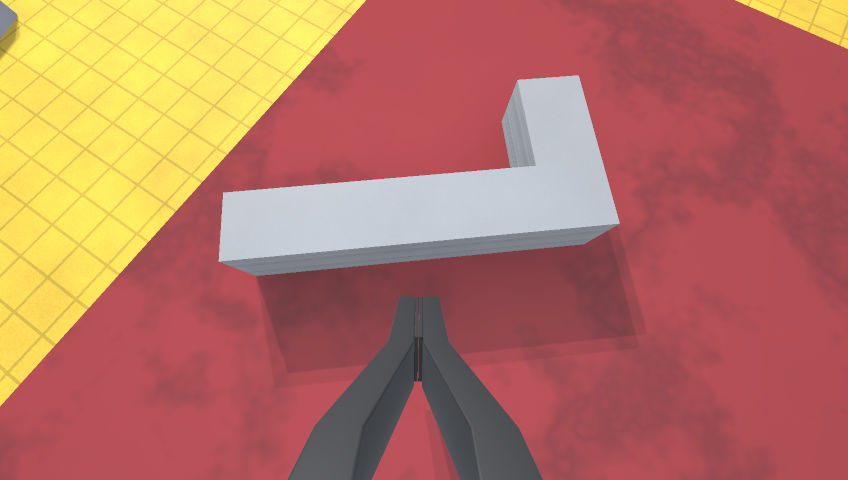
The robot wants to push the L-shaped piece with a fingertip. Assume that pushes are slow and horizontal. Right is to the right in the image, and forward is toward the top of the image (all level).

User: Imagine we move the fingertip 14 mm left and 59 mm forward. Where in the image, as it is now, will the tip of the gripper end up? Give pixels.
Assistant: (387, 176)

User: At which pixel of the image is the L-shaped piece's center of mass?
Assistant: (449, 201)

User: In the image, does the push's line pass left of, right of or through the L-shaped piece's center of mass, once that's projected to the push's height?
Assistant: Left of it

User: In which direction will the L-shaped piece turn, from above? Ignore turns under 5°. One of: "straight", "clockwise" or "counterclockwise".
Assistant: clockwise

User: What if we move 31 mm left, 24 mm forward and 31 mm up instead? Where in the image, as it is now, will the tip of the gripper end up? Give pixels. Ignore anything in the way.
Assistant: (319, 233)

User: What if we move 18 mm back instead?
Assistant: (418, 368)

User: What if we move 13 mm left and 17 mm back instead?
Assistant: (383, 364)

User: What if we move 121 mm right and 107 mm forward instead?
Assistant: (673, 86)

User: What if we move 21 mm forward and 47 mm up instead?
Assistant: (419, 224)
